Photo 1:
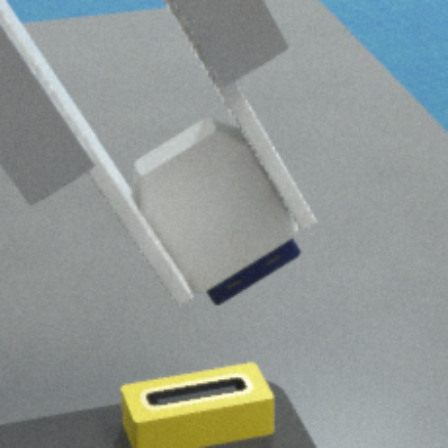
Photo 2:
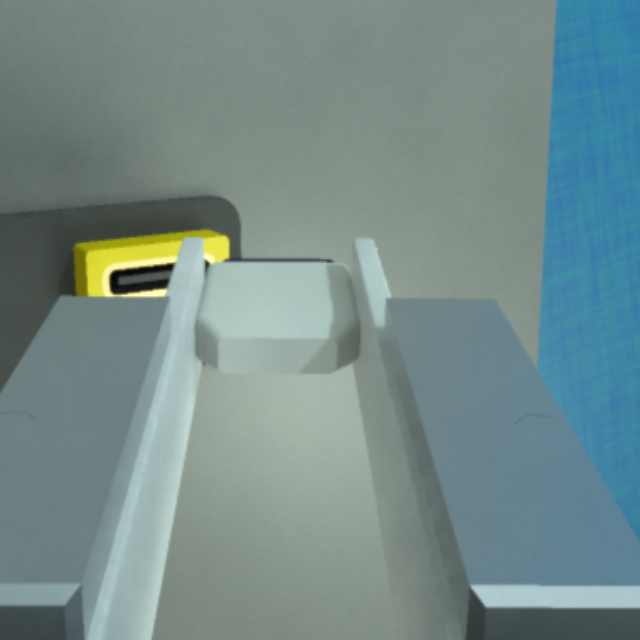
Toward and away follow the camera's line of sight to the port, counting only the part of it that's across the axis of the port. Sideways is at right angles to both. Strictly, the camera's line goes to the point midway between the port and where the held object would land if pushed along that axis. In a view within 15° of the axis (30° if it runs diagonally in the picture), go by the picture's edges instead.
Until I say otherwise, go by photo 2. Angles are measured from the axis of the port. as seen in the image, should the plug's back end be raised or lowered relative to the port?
it should be raised.
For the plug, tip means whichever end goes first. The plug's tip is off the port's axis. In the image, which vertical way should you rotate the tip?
Down
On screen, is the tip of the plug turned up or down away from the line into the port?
up
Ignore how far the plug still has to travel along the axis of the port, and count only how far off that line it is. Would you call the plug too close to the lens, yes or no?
No
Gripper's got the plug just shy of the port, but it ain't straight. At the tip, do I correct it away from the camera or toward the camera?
Toward
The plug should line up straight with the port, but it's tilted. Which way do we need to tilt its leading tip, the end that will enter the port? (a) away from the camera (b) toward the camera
b
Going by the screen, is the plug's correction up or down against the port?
The correction is down on the screen.
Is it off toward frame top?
Yes
